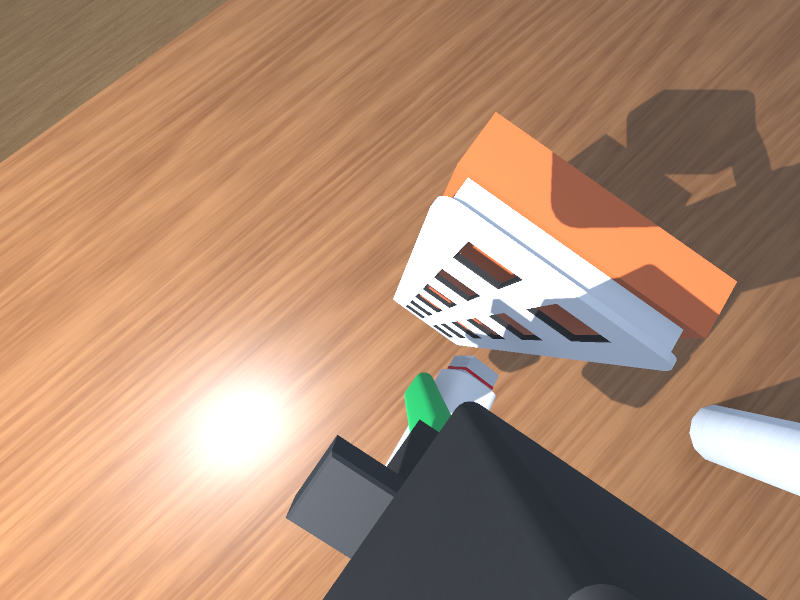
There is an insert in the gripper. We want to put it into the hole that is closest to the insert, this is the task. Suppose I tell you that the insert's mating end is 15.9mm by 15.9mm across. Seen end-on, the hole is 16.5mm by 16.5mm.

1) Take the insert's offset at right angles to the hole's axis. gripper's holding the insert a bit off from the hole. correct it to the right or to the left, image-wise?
to the left
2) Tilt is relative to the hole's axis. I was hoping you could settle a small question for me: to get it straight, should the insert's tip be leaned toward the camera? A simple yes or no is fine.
Yes
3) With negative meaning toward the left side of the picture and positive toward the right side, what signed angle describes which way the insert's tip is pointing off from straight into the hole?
-5°
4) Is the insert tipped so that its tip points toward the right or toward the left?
Its tip points toward the left.
